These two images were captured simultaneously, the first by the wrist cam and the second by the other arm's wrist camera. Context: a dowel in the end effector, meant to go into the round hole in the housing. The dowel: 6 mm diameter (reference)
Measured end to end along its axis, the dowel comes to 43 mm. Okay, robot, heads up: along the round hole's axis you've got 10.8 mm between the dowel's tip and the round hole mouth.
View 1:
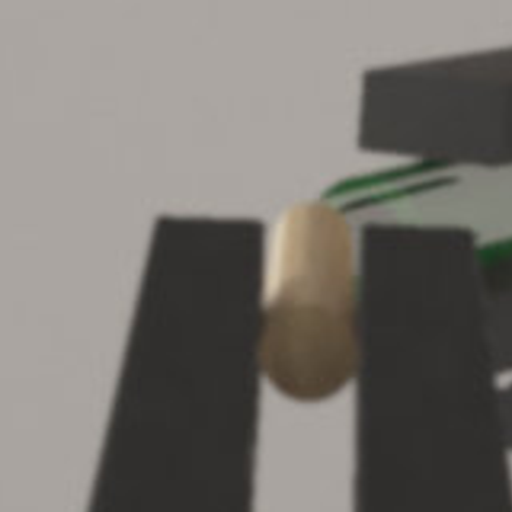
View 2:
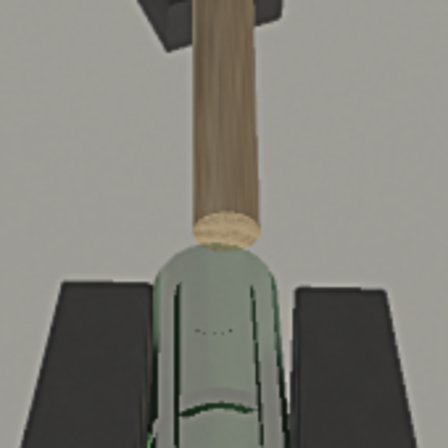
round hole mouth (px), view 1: x=365, y=239
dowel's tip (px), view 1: x=312, y=239
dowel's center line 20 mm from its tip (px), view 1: x=311, y=285
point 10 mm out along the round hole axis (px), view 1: x=317, y=254
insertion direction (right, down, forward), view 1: [0.42, 0.03, 0.91]
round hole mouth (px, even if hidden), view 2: x=214, y=297
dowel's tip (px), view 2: x=226, y=232
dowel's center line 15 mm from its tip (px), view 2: x=224, y=102
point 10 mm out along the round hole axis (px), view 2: x=212, y=236
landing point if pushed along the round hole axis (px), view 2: x=229, y=298
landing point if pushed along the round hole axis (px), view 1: x=366, y=224

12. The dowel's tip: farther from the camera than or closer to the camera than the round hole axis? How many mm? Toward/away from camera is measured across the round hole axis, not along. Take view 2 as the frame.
0.1 mm farther

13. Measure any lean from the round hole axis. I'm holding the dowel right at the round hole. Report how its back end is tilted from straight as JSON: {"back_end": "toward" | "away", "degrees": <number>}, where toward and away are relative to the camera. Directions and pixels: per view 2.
{"back_end": "toward", "degrees": 24}

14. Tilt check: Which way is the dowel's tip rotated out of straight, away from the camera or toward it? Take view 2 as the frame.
The tip is rotated 24° away from the camera.

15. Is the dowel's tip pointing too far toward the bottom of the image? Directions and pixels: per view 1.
No

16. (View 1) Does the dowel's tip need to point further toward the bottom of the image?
Yes
